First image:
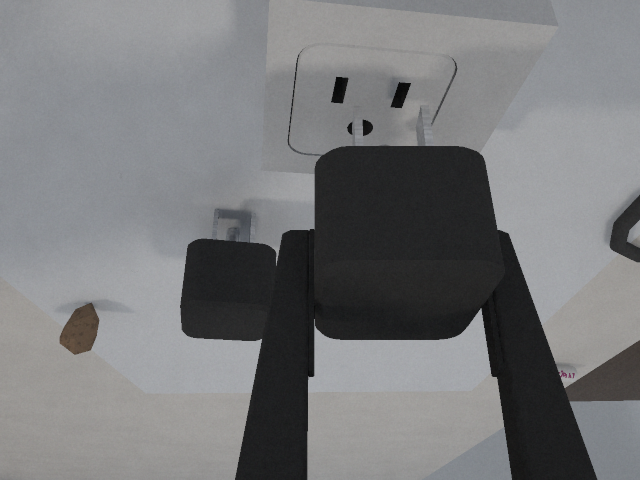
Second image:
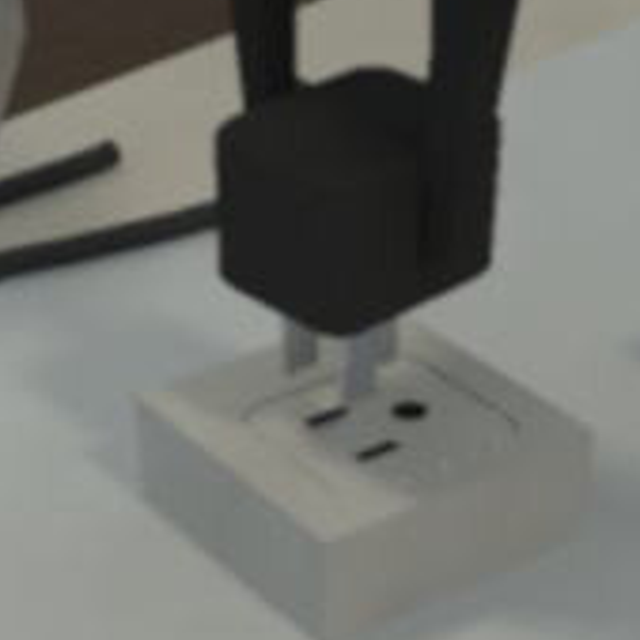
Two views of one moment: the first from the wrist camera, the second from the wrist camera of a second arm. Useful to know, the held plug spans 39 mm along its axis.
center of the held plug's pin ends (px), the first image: (386, 132)
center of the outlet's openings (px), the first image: (365, 110)
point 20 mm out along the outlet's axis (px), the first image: (370, 188)
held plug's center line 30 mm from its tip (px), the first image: (396, 264)
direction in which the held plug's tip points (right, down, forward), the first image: [0.00, -0.88, 0.48]
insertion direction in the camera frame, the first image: [-0.01, -0.88, 0.48]
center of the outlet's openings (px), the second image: (378, 423)
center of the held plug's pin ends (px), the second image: (352, 373)
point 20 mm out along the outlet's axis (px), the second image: (382, 301)
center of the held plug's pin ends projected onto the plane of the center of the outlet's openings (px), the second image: (351, 418)
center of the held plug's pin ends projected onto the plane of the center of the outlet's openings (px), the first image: (383, 103)
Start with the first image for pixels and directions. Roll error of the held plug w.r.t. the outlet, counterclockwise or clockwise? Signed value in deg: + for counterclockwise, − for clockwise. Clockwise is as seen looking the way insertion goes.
7
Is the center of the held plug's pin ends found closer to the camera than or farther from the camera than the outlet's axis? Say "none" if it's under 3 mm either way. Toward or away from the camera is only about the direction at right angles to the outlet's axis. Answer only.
none
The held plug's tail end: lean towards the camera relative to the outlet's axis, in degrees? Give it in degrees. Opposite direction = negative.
0
